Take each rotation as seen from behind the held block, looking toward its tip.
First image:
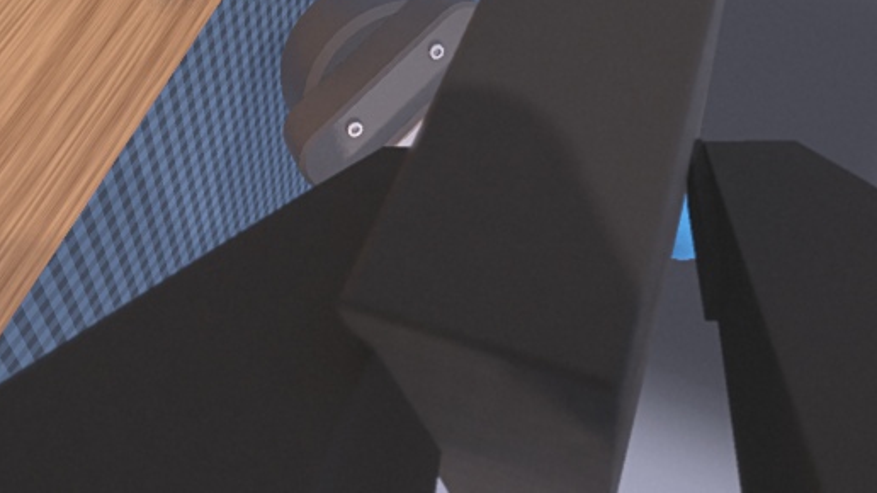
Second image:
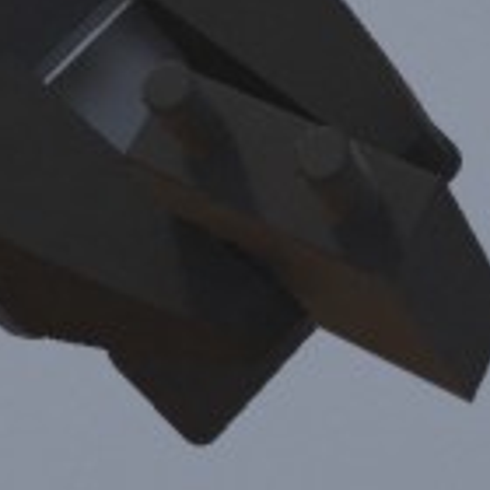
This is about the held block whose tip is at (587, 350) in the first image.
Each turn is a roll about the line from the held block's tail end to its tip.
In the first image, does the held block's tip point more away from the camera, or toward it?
away
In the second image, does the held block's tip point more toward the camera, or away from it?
toward
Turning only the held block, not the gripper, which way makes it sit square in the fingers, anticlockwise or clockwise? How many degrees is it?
anticlockwise, 15.9°
